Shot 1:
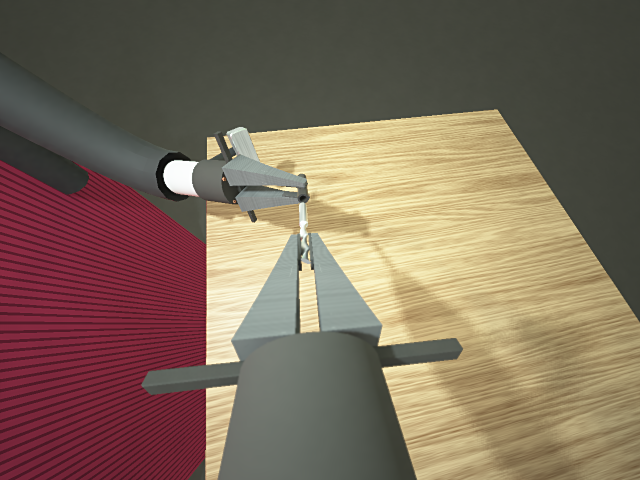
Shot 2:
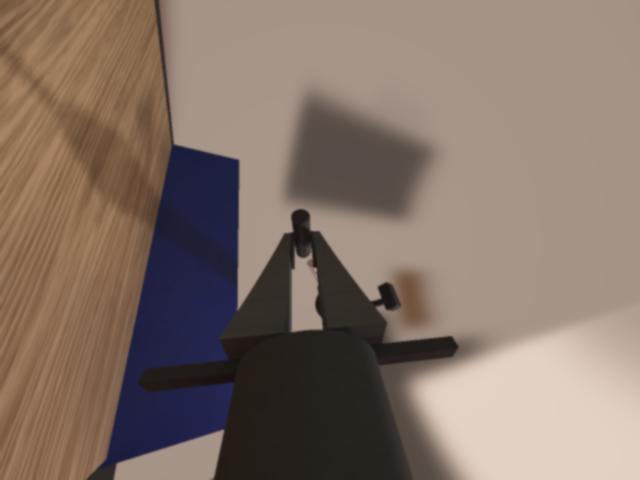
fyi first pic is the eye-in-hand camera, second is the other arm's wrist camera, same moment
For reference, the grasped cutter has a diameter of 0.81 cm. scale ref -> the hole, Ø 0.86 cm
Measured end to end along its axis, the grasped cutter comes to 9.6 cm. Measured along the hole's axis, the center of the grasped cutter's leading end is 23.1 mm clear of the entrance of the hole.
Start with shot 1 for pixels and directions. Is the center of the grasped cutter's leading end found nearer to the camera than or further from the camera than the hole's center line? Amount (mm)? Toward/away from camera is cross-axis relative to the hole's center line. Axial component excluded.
6.4 mm nearer

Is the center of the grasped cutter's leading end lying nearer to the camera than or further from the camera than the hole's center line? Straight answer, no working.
nearer

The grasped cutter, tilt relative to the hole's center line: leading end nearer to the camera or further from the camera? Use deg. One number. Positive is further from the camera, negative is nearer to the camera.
11
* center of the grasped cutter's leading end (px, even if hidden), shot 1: [302, 205]
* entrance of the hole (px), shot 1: [303, 198]
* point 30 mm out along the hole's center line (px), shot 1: [304, 214]
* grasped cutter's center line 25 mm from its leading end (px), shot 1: [303, 216]
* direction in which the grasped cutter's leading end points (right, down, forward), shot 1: [-0.10, -0.55, 0.83]
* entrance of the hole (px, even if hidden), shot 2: [303, 251]
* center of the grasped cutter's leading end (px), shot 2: [311, 262]
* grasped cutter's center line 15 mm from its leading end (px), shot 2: [313, 268]
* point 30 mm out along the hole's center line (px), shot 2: [304, 265]
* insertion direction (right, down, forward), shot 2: [0.04, -0.52, -0.86]
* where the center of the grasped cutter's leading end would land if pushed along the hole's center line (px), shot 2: [310, 251]
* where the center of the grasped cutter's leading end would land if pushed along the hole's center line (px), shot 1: [302, 194]

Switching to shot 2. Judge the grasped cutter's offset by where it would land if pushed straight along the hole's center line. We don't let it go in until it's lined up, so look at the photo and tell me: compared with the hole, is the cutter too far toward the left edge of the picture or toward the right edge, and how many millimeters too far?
Toward the right edge, 6.5 mm

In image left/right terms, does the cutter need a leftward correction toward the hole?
Yes
